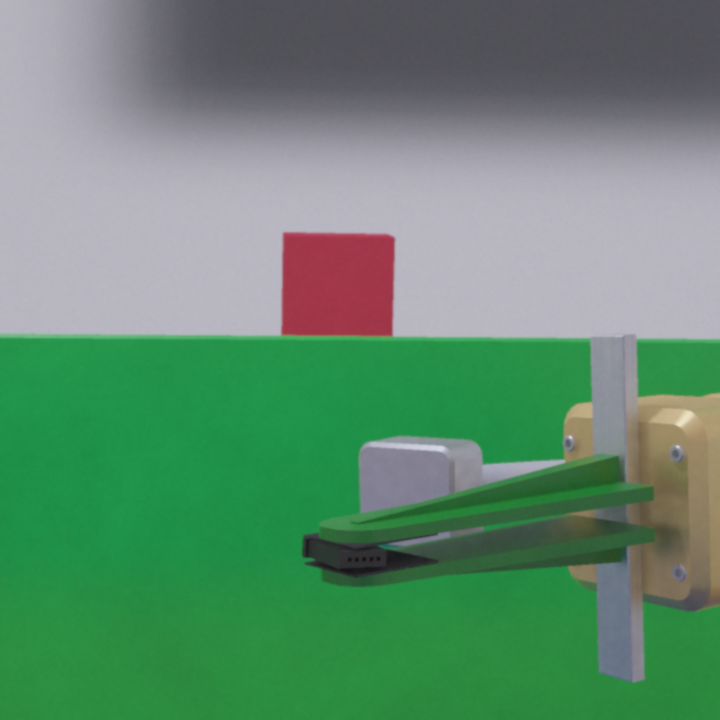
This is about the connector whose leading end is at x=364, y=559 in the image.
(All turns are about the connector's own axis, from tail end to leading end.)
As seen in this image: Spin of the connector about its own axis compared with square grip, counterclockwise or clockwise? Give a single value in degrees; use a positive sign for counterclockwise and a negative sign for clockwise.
-5.5
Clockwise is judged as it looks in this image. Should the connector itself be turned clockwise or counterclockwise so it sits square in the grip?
counterclockwise
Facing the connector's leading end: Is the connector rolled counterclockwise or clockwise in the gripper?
clockwise
